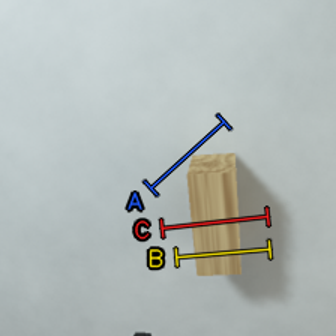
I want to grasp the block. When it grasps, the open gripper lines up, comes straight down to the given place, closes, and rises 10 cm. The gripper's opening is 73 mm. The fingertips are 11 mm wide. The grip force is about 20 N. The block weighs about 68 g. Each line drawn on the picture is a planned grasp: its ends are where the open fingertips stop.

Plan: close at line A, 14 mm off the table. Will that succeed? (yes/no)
no
